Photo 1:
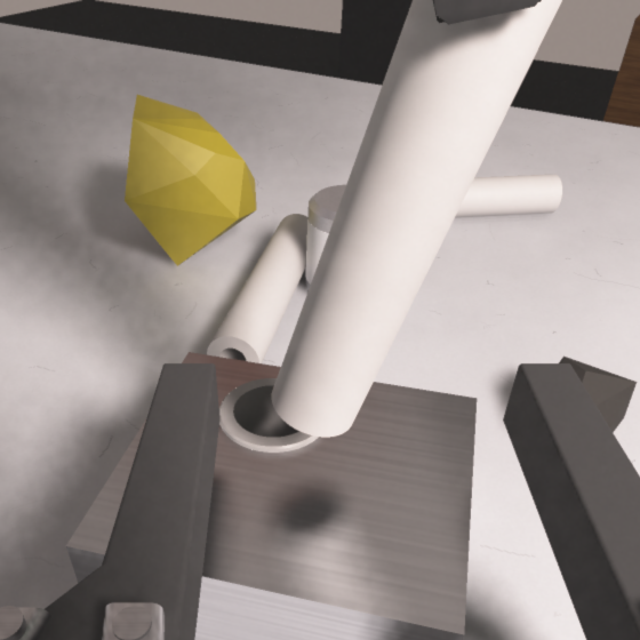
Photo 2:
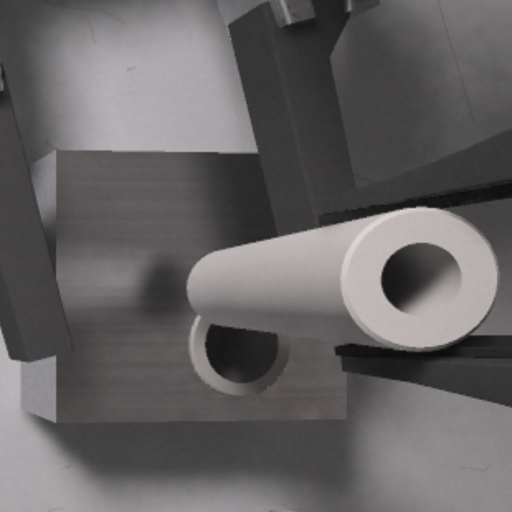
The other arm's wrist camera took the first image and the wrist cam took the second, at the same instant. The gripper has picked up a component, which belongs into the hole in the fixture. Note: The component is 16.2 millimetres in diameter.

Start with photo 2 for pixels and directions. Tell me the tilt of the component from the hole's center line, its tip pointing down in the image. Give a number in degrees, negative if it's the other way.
-1
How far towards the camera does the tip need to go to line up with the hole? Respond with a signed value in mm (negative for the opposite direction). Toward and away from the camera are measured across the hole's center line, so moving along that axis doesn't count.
-11.1
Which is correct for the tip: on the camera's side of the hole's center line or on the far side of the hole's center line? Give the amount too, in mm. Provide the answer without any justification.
camera's side, 11.1 mm
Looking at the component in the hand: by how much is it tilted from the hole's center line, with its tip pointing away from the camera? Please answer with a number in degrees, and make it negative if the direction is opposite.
+15
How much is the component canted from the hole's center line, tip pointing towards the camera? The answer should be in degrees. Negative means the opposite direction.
-15
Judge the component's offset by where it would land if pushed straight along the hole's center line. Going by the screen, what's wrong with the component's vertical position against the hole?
It's high
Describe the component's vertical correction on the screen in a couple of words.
Move it down
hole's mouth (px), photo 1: (273, 410)
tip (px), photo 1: (313, 405)
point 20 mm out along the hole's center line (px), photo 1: (273, 332)
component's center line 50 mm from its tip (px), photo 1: (424, 143)
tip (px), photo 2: (227, 287)
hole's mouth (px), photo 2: (241, 344)
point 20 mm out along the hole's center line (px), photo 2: (294, 348)
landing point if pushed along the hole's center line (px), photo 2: (195, 289)
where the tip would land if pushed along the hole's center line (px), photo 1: (310, 458)
